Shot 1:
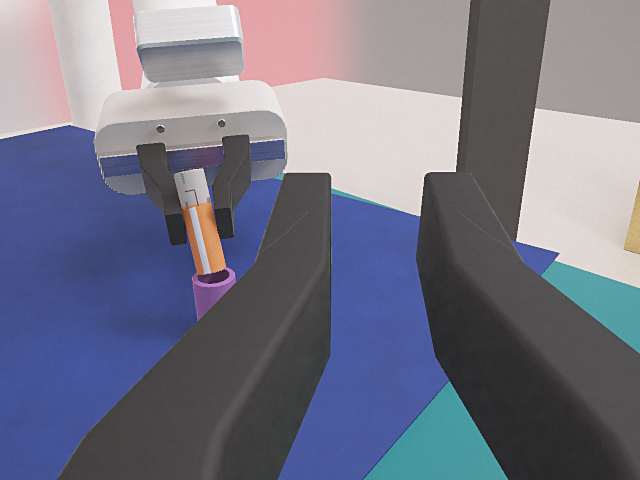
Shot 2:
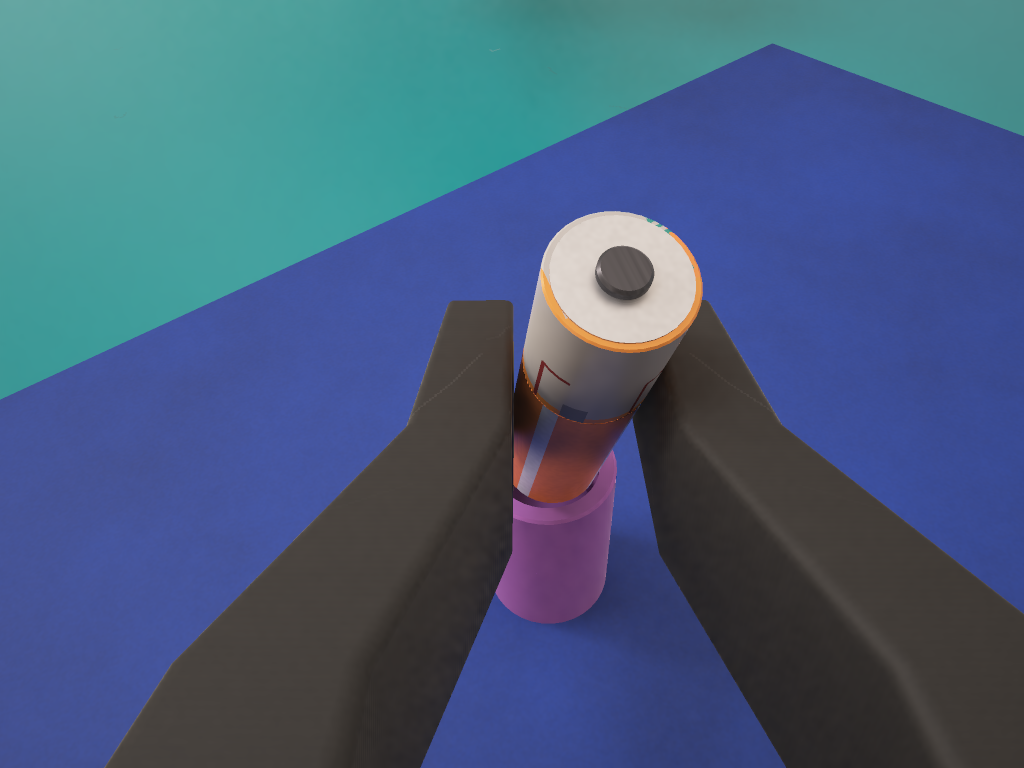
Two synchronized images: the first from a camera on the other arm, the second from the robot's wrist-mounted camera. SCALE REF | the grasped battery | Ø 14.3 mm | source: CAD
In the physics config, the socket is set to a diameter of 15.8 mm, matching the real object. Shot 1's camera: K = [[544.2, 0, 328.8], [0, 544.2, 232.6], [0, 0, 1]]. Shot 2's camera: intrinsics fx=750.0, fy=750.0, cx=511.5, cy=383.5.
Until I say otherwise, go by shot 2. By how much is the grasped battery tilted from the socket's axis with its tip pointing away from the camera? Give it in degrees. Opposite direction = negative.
19
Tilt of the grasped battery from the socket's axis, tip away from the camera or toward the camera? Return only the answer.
away
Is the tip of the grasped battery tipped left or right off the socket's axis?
left
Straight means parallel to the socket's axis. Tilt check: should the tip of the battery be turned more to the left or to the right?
right
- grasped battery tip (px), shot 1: (212, 271)
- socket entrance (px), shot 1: (213, 275)
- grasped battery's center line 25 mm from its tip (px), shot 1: (200, 221)
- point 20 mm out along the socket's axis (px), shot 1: (209, 239)
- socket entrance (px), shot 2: (547, 463)
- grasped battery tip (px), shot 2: (550, 456)
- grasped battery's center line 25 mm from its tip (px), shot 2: (577, 389)
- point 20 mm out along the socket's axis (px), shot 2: (546, 371)
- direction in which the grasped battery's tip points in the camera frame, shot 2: [-0.08, 0.40, 0.91]
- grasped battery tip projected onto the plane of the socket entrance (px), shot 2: (550, 466)
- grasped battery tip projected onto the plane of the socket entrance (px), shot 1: (212, 275)
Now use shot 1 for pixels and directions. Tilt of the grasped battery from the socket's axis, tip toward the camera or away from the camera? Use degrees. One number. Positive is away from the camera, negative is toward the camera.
-20
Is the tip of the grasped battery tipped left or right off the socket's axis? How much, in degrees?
6° right
